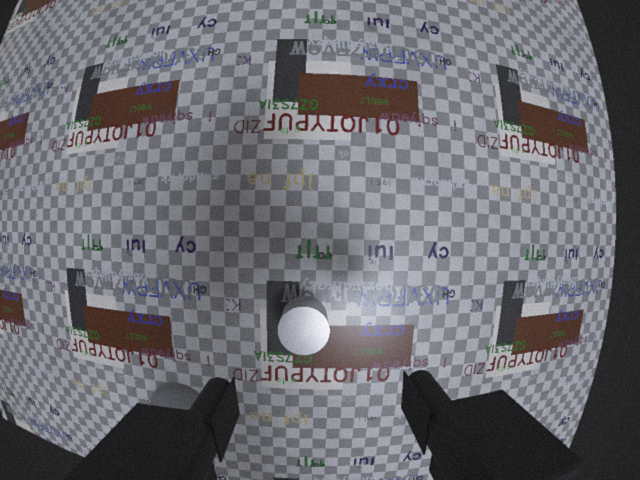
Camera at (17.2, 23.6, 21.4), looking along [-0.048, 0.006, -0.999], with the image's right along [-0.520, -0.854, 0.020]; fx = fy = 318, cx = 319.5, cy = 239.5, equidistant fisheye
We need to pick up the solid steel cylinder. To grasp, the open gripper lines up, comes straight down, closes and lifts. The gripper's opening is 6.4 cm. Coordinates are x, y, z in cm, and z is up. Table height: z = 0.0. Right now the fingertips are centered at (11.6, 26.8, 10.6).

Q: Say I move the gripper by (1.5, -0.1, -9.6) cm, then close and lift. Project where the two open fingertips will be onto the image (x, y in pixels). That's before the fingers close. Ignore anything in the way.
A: (259, 304) and (355, 301)

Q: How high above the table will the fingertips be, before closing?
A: 1.0 cm

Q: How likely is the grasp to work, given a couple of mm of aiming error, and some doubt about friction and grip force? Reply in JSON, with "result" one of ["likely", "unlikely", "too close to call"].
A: {"result": "too close to call"}
